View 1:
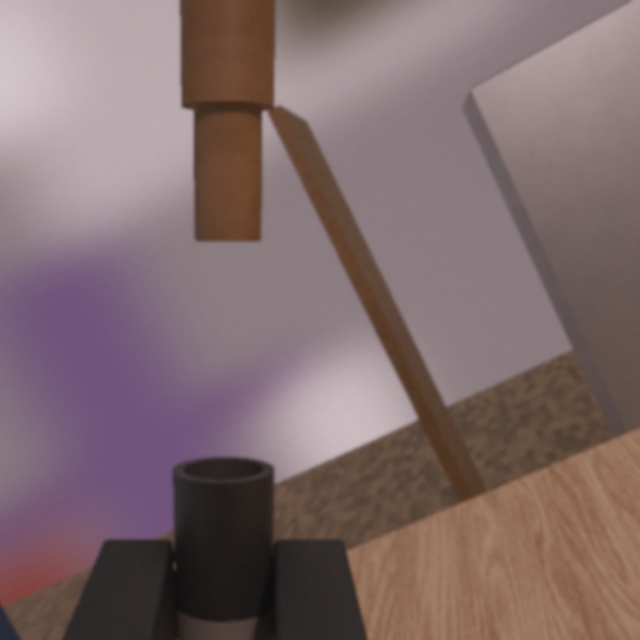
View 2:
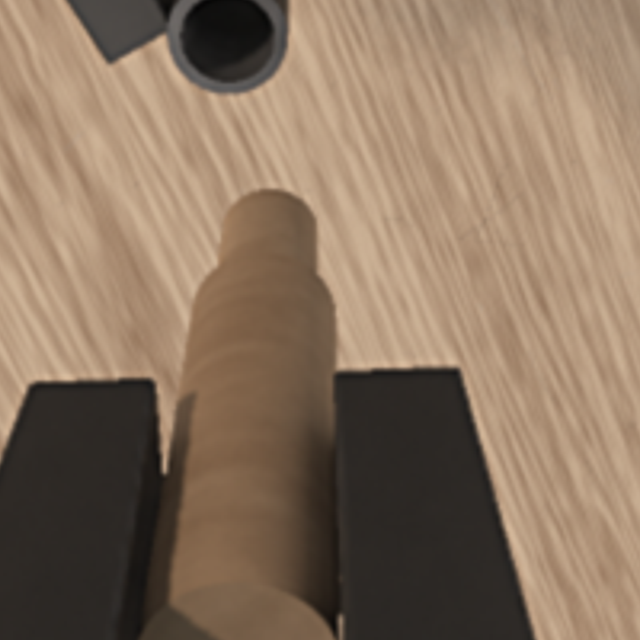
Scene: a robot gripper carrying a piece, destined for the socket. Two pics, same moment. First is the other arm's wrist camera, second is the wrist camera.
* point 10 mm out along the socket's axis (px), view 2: (223,68)
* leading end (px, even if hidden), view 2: (270,231)
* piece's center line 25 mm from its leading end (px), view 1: (227,42)
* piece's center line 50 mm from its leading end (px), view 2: (246,555)
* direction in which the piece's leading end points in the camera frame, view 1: [-0.01, 0.98, 0.20]
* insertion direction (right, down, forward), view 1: [0.00, 0.98, 0.20]

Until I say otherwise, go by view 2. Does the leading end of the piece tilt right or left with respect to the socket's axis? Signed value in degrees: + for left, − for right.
-1
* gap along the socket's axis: 28.5 mm
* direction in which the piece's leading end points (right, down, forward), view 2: [0.00, -0.37, 0.93]
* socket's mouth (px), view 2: (227,37)
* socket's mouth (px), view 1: (223,468)
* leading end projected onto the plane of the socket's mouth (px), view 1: (229,448)
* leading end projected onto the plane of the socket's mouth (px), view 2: (276,120)

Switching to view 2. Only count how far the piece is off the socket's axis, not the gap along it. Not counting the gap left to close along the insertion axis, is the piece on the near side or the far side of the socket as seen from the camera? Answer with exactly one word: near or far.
far

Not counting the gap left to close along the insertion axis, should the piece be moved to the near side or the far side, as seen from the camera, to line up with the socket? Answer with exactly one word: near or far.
near

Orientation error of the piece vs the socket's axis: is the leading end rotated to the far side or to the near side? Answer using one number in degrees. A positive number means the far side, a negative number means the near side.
0
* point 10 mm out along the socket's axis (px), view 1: (222,391)
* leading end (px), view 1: (228,241)

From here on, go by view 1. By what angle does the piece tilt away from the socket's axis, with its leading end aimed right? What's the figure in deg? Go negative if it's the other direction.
0
